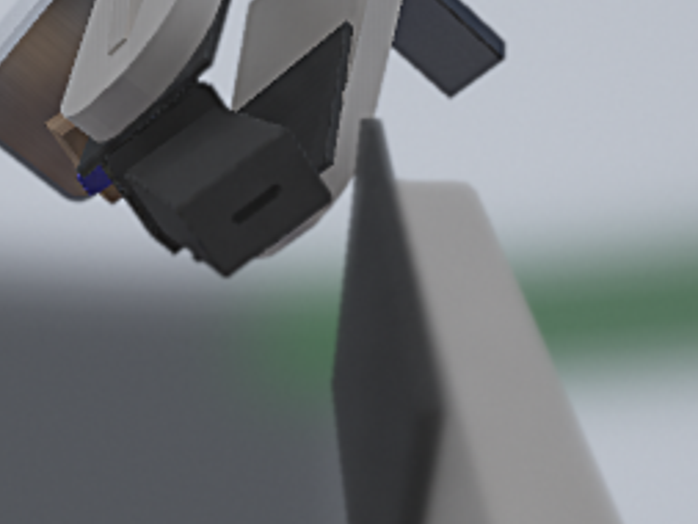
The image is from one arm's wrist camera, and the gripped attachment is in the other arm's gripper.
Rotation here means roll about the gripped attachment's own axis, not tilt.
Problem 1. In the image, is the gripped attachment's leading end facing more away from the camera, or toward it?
toward
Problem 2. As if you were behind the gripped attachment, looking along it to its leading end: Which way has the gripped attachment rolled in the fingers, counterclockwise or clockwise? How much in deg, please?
counterclockwise, 17.2°
